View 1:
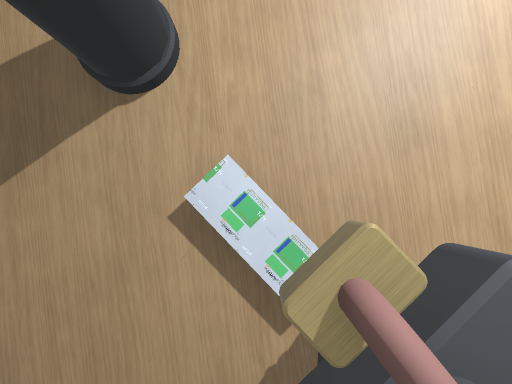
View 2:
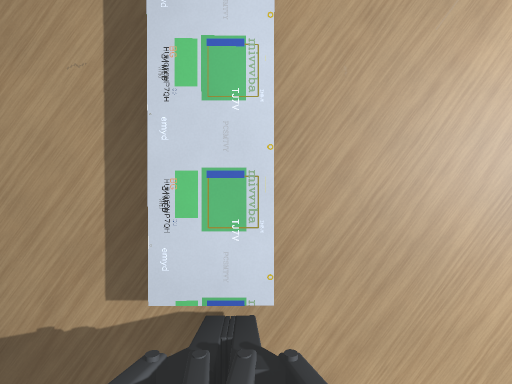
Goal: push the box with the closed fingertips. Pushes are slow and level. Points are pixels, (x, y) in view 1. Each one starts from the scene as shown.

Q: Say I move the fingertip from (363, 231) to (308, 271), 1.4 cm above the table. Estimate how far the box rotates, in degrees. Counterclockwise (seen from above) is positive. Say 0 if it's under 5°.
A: -20

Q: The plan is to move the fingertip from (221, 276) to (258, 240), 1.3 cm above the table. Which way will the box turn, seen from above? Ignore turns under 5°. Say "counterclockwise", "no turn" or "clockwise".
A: no turn

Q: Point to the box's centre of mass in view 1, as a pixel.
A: (263, 234)

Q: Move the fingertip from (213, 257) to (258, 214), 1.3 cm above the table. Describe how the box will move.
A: It slides, and turns clockwise by about 25° (seen from above).

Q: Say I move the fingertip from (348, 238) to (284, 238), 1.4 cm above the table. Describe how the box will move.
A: It slides, and turns clockwise by about 10° (seen from above).

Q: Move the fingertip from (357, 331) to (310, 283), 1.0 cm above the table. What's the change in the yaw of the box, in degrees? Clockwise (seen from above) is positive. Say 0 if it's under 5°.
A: 0
